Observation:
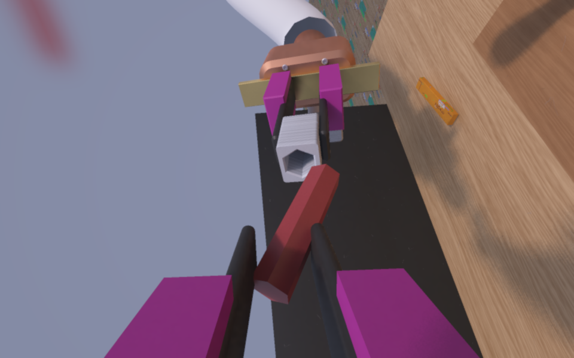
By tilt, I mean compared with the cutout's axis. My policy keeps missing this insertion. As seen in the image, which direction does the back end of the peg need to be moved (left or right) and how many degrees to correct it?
Right, 19 degrees
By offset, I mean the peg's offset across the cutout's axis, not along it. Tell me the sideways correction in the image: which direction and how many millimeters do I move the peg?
Left, 14 mm
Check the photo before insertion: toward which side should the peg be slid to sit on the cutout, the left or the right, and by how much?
The left, 14 mm
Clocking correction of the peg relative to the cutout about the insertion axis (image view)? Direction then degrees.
CCW 9 deg
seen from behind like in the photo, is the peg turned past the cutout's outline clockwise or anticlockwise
clockwise
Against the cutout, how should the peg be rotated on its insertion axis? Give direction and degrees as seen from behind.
Anticlockwise 9°
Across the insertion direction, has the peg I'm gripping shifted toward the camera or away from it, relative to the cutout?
It has shifted toward the camera.
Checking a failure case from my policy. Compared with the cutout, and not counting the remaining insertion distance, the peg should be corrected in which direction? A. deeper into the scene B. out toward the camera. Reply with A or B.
A
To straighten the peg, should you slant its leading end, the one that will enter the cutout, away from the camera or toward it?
away
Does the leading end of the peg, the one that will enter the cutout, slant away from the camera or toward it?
toward
